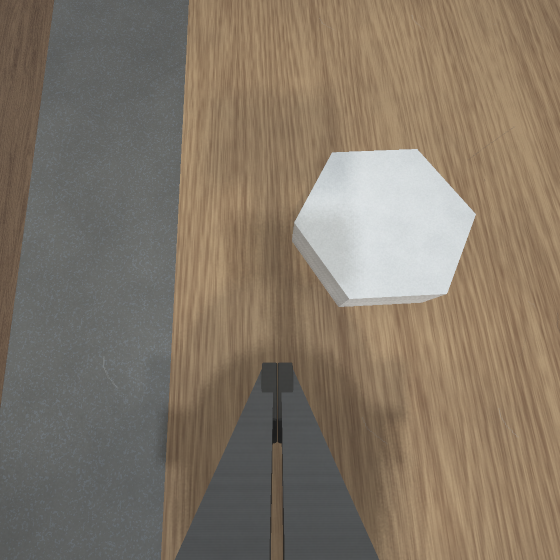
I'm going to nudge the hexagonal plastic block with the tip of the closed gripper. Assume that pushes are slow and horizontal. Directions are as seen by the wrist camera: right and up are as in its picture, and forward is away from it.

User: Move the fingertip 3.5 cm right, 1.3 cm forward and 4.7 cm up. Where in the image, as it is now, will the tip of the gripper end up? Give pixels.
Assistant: (349, 266)

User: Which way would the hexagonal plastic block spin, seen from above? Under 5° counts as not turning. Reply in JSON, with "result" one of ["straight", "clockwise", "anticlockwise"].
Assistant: {"result": "straight"}
